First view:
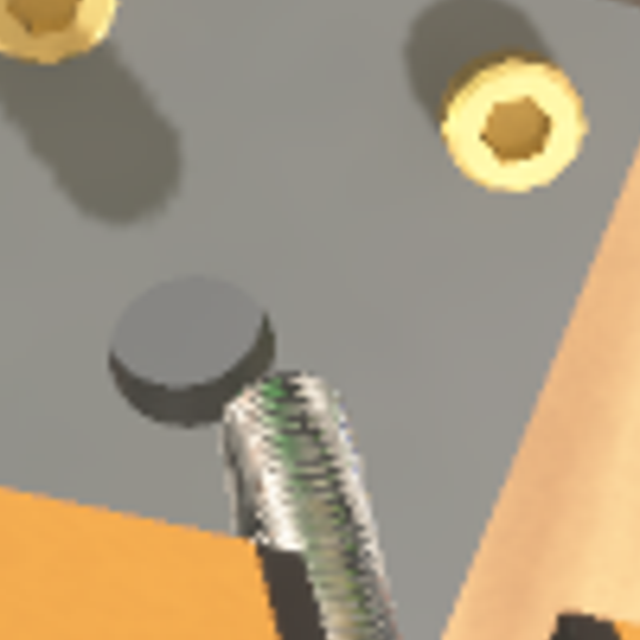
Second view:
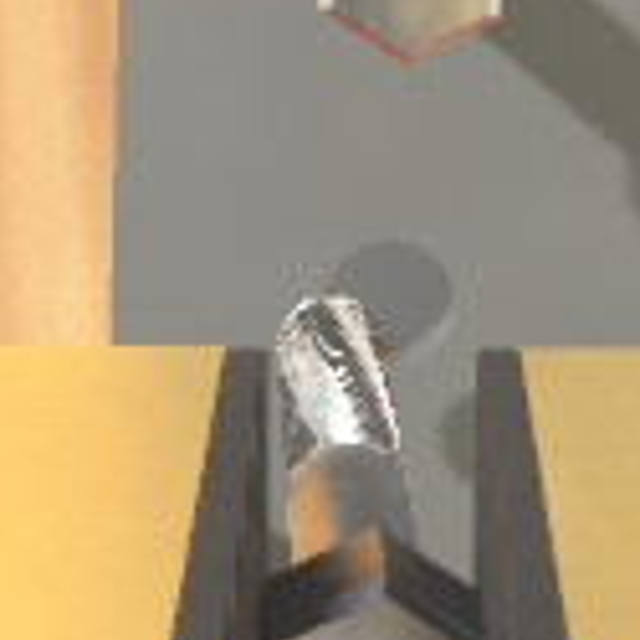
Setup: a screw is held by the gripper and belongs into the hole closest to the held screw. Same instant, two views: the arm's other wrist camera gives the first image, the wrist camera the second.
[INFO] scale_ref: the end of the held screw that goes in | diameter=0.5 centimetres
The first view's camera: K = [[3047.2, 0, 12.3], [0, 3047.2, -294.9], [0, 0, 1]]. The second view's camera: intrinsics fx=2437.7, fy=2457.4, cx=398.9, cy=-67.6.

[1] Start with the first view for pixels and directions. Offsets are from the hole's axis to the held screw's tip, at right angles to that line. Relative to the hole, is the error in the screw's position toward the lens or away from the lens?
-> Away from the lens
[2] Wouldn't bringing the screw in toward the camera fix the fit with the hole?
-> Yes
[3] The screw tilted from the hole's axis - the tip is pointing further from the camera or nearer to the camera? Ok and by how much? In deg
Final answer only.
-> 2° further
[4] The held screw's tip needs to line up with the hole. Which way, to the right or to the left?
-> left
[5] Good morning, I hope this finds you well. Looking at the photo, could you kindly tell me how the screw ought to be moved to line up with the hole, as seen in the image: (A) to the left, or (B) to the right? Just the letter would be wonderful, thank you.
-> A
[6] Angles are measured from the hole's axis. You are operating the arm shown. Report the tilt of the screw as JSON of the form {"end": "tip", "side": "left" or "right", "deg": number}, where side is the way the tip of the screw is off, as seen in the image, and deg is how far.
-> {"end": "tip", "side": "right", "deg": 3}
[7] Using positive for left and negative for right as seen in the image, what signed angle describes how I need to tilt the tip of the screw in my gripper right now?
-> 3°
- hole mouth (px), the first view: (192, 352)
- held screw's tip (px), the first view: (285, 427)
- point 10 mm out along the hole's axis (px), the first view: (225, 487)
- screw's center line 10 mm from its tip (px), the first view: (312, 572)
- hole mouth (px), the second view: (390, 304)
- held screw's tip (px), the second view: (328, 342)
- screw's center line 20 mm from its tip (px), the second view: (349, 510)
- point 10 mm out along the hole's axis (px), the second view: (391, 374)
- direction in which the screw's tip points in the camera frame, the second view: [-0.07, -0.17, 0.98]
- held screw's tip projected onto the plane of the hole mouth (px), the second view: (330, 308)
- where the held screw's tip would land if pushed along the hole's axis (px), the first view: (266, 363)
